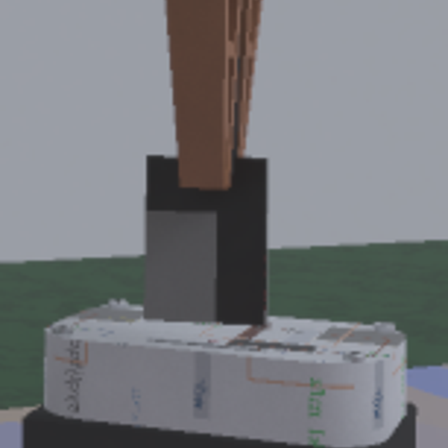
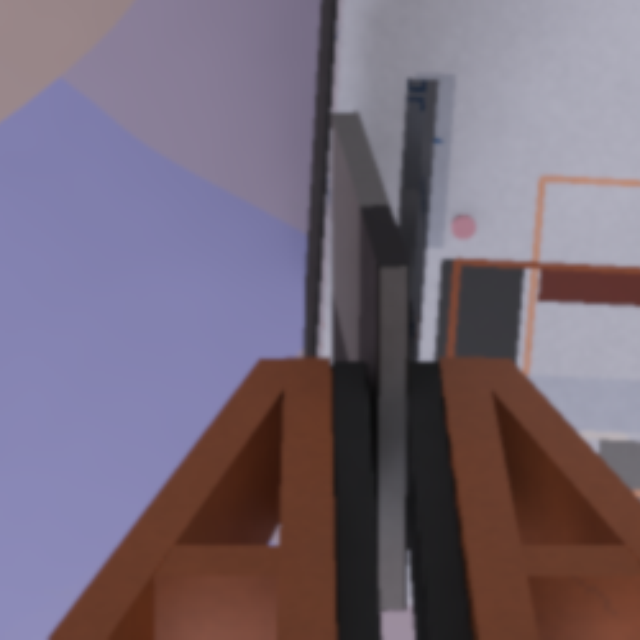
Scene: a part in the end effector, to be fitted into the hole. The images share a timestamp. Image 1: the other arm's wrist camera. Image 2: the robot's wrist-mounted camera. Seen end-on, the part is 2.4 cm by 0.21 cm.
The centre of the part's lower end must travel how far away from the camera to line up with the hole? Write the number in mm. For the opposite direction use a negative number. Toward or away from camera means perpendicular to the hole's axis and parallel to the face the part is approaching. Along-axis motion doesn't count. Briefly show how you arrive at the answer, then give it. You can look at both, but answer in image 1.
Image 1: leading end at x=205, y=323, hole at x=207, y=345
Image 2: leading end at x=344, y=258, hole at x=413, y=223
Let g be the gap along the axis, d the offset away from image 1's camera, and s the offset to the right in image 1
s ≈ -0.4 mm
In image 1 it looks 4.2 mm out along the axis: 0.98 g + 0.18 d = 4.2
In image 2 it looks -5.7 mm across the axis (right is positive): 1.0 d + 0.09 s = -5.7
Solving: g = 5.3 mm, d = -5.7 mm
Answer: 5.7
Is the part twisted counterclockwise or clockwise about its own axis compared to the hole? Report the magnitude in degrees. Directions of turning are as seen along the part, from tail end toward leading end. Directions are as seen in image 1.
Counterclockwise, 3°
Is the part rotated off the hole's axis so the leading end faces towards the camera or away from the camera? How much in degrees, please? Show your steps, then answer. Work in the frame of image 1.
If it were straight, the part would be seen about 80° from end-on
It's seen about 85° from end-on
Its tail end leans 85 - 80 = 5° away from the camera, so its leading end points towards the camera
Answer: Towards, 5°
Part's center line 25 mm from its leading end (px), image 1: x=206, y=192
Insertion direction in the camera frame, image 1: [-0.02, 1.00, -0.06]
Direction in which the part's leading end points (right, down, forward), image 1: [-0.02, 0.99, -0.14]
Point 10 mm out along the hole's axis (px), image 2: x=419, y=273
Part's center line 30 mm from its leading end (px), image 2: x=388, y=427
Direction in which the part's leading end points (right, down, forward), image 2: [-0.08, -0.21, 0.98]
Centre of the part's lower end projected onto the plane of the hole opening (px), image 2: x=343, y=232
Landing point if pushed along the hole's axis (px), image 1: x=204, y=350
